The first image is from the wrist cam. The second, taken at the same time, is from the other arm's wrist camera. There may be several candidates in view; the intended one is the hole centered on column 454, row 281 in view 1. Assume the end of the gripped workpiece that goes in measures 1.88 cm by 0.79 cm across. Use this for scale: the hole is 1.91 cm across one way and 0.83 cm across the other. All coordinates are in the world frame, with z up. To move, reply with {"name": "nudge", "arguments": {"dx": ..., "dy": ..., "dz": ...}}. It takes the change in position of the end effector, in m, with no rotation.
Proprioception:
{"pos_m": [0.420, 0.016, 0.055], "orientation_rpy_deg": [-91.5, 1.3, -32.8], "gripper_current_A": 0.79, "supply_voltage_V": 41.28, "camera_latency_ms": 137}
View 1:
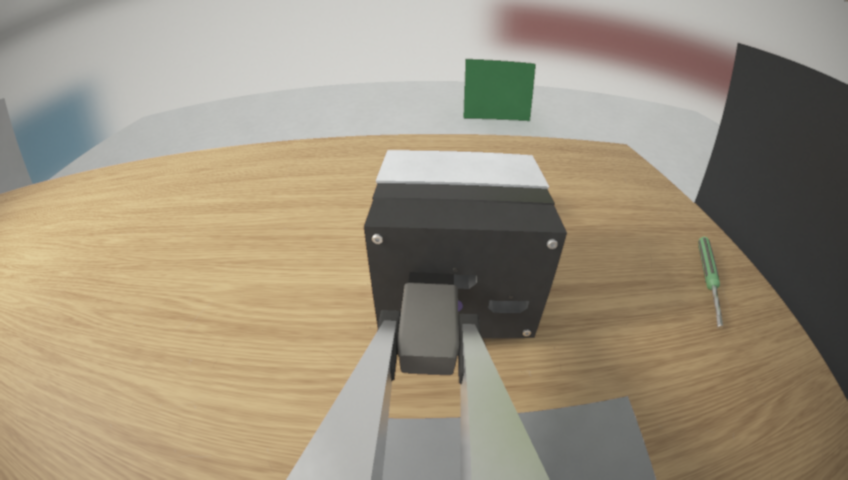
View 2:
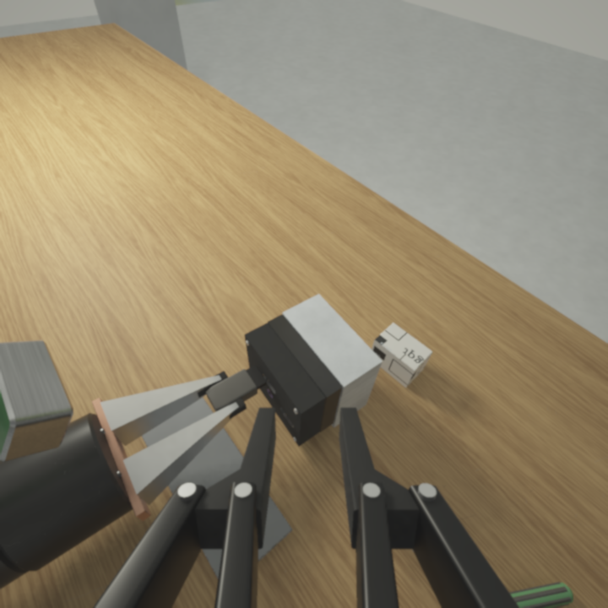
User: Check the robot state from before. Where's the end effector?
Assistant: [0.420, 0.016, 0.055]

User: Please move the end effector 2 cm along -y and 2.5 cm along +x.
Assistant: {"name": "nudge", "arguments": {"dx": 0.025, "dy": -0.020, "dz": 0.000}}
